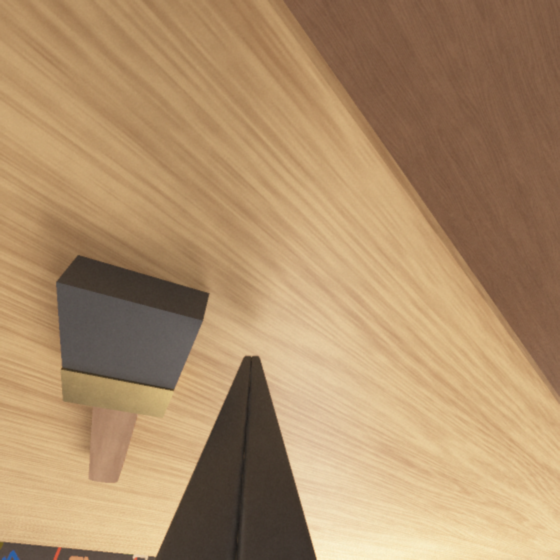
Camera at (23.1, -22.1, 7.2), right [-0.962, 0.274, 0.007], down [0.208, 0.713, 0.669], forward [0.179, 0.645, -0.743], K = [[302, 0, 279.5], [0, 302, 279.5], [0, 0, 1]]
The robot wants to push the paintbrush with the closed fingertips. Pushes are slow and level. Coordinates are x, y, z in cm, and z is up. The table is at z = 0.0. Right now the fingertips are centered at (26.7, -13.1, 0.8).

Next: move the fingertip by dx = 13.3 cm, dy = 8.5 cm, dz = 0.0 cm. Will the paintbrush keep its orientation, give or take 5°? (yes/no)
no

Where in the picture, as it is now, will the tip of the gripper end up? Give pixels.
(97, 465)

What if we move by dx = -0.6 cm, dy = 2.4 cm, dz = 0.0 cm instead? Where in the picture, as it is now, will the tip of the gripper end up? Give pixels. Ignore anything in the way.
(284, 386)
